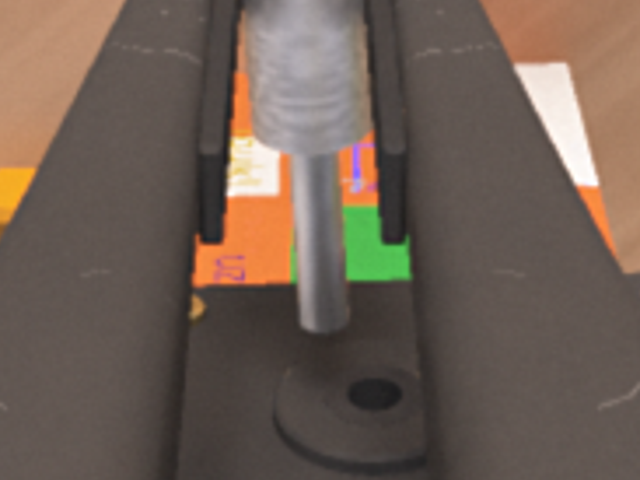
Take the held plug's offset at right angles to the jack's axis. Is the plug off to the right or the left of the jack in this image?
The left
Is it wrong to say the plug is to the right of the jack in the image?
Yes
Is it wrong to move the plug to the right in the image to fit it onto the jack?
No
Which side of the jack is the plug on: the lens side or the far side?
the lens side
